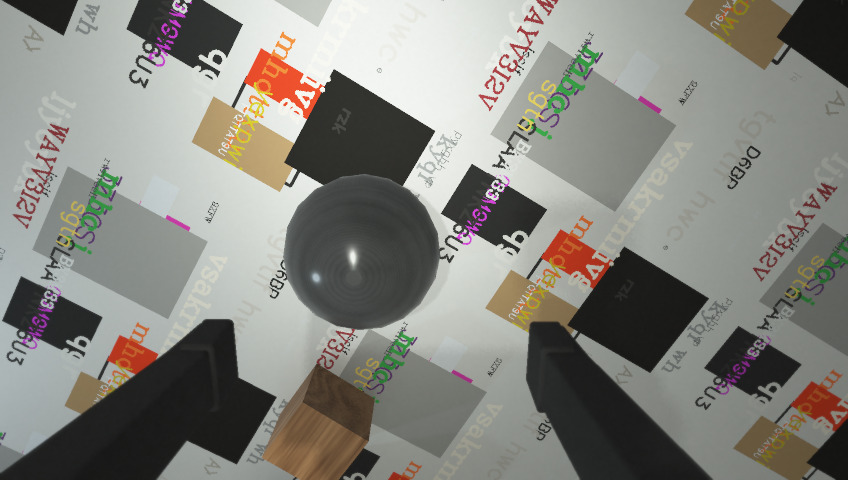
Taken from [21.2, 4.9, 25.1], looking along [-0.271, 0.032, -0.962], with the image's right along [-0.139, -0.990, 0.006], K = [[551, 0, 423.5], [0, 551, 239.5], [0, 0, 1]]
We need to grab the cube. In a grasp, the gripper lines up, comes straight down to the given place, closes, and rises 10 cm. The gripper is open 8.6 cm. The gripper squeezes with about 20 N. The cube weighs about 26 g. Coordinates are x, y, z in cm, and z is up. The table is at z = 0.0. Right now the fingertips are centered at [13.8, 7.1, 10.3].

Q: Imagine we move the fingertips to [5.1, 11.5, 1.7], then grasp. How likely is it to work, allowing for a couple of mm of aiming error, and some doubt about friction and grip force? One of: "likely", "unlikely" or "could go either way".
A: likely

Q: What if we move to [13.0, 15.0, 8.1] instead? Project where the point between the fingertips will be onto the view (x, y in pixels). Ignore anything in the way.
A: [163, 373]

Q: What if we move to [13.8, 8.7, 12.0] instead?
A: [316, 387]

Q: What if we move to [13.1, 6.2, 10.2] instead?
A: [413, 368]

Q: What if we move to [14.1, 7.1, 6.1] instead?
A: [388, 290]
